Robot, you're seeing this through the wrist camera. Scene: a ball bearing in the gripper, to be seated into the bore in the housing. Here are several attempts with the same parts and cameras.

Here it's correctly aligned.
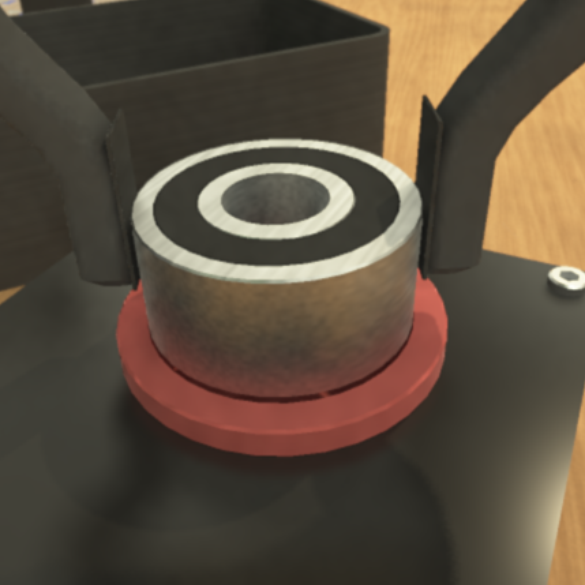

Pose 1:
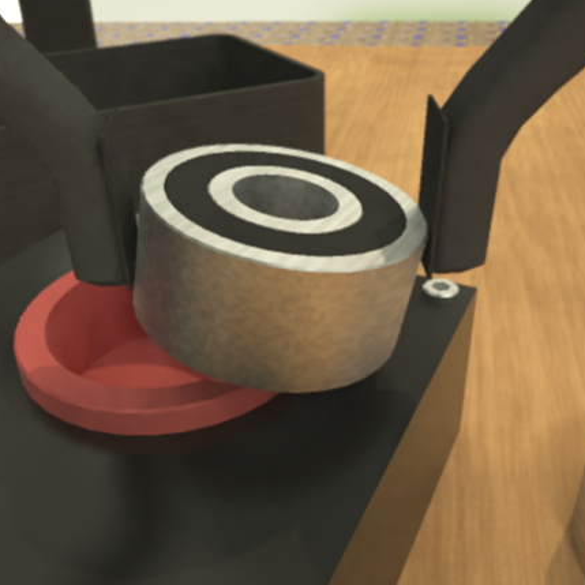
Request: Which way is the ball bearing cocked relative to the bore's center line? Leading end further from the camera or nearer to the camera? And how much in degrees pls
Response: further, 1 degree
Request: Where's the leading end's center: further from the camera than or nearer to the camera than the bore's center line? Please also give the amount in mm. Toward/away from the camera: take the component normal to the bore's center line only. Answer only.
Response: nearer, 10.4 mm

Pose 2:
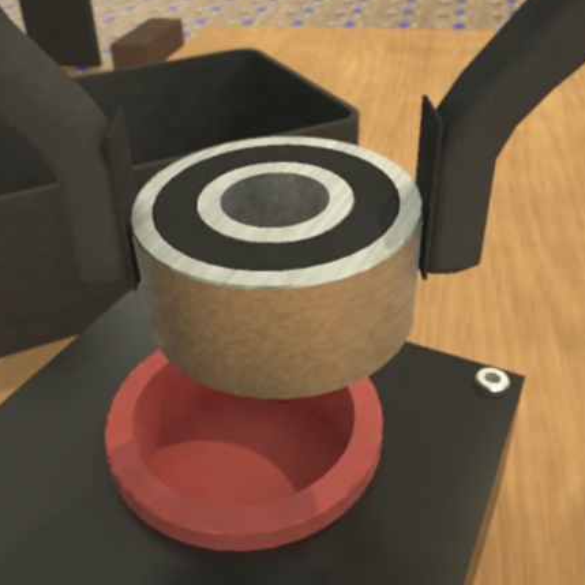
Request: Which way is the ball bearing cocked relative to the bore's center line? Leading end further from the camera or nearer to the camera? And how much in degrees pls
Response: further, 2 degrees
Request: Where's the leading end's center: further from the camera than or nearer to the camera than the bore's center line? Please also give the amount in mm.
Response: nearer, 5.0 mm

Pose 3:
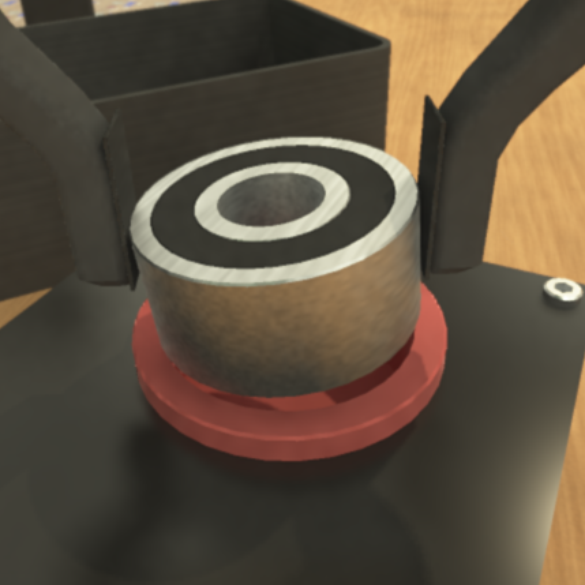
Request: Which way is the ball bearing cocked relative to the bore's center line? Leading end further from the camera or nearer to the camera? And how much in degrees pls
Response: 0 degrees
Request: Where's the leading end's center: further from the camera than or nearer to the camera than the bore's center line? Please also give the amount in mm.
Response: nearer, 3.1 mm

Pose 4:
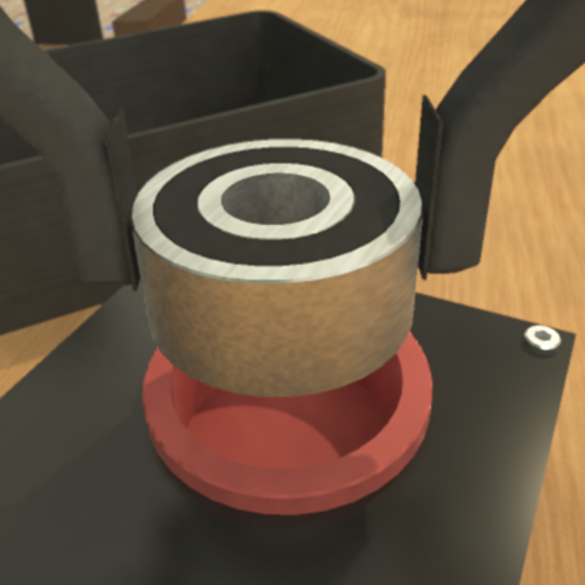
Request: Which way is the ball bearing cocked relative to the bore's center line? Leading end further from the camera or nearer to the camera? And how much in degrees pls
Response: nearer, 2 degrees
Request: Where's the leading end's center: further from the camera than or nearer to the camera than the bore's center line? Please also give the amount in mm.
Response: nearer, 4.5 mm

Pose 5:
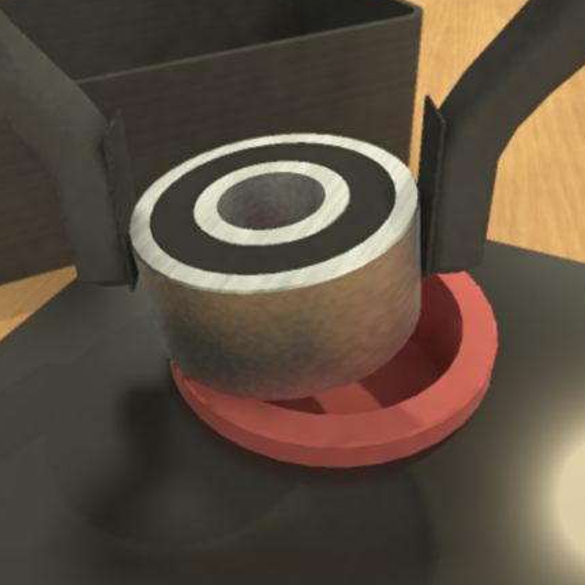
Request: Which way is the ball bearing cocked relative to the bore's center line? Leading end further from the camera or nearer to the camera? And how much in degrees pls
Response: nearer, 1 degree
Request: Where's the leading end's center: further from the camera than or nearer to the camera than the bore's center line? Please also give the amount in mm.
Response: further, 0.3 mm

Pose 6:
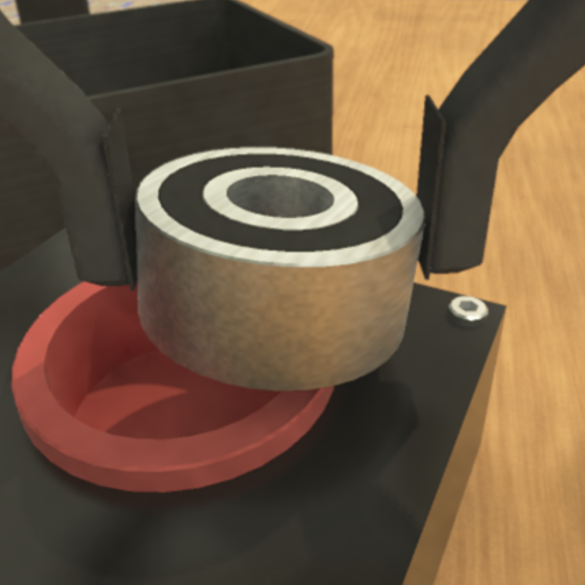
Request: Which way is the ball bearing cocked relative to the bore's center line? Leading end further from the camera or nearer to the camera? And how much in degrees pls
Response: nearer, 4 degrees

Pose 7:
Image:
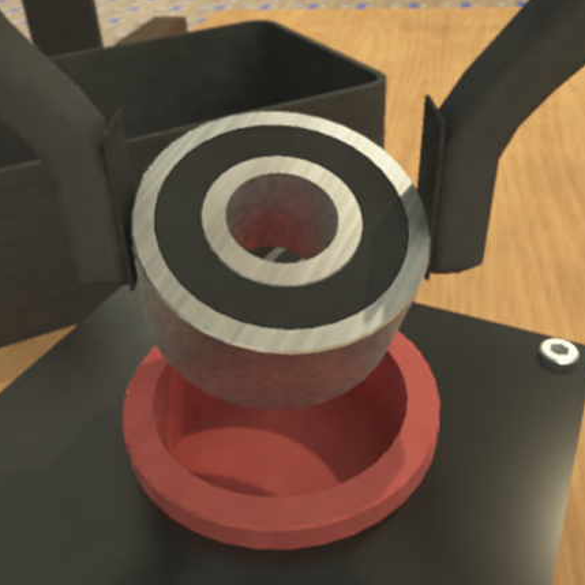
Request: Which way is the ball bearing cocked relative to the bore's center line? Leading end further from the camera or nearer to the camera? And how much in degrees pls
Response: further, 23 degrees
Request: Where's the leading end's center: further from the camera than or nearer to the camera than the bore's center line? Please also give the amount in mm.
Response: further, 6.7 mm
